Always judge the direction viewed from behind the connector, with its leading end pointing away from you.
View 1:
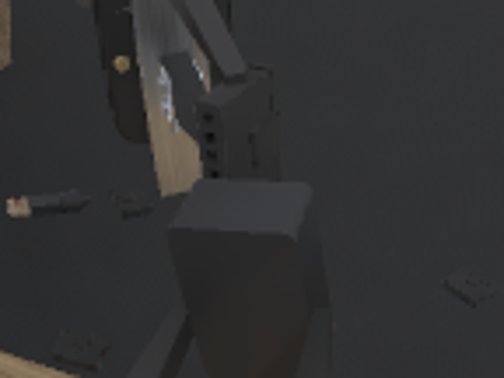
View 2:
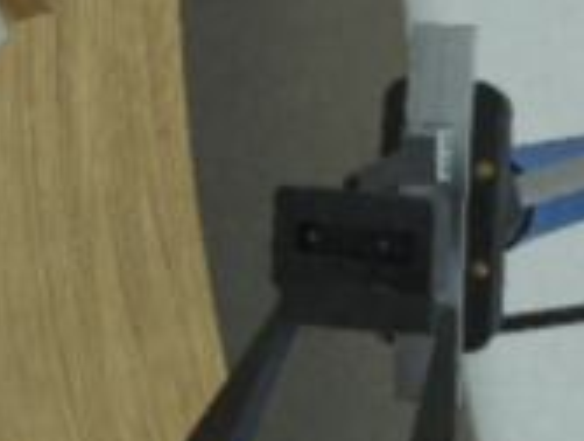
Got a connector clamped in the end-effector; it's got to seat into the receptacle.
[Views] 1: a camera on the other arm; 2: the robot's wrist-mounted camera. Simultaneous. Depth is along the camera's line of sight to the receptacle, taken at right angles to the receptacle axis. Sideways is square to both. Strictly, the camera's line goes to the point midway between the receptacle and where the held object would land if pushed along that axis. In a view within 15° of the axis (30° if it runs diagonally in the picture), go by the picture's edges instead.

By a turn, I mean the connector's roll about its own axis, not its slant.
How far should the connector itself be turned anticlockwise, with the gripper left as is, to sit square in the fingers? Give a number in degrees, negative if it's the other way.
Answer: +1
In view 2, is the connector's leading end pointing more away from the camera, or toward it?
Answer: Away
